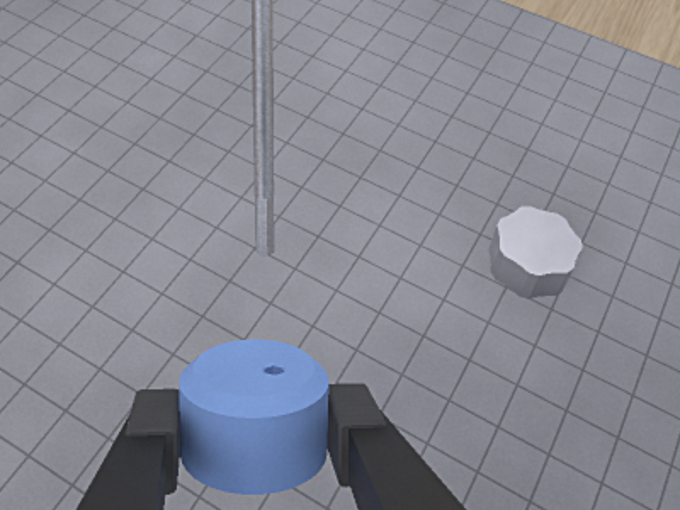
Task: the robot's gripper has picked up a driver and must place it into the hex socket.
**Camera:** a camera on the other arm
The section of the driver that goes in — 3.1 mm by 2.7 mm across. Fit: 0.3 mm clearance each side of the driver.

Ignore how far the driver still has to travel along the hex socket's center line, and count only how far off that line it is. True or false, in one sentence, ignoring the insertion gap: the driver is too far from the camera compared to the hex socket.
False, it is not too far from the camera.
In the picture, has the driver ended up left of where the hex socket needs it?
Yes
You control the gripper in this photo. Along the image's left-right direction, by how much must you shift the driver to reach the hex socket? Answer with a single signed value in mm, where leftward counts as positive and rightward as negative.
-1.6 mm
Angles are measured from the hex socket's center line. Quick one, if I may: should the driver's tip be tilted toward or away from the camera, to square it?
Toward
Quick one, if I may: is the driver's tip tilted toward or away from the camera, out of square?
Away
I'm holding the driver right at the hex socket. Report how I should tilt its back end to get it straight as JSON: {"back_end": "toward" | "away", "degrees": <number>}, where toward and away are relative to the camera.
{"back_end": "away", "degrees": 8}
